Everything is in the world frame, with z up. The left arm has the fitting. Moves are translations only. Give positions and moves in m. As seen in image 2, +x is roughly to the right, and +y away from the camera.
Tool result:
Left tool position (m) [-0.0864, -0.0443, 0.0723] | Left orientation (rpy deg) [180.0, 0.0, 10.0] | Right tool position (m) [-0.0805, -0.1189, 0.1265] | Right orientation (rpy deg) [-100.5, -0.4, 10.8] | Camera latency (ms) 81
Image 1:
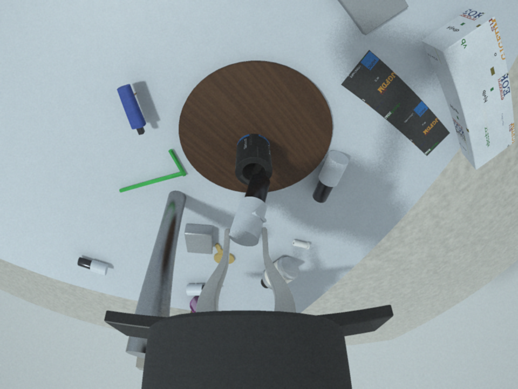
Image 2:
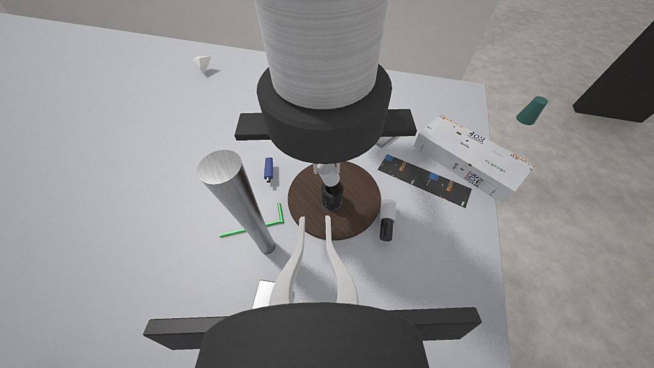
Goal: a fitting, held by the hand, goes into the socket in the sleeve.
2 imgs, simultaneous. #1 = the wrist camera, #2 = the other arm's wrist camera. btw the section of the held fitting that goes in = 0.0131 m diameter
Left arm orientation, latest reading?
[180.0, 0.0, 10.0]

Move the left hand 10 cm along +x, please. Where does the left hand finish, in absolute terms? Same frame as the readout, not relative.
[0.0136, -0.0443, 0.0723]
